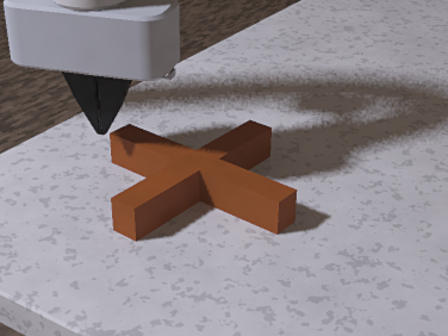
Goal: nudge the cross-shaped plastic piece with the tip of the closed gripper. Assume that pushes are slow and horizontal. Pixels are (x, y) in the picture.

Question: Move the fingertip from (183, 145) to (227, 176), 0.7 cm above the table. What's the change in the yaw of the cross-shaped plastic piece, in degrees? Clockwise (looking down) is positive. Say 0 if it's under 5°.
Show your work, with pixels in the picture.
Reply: In the picture, it goes mostly right.
The center of mass is at (198, 175). Projected to the push's height, it's at (198, 182).
The push's line passes above the center of mass.
Pushing right, above the center of mass, turns it clockwise.
Answer: 23
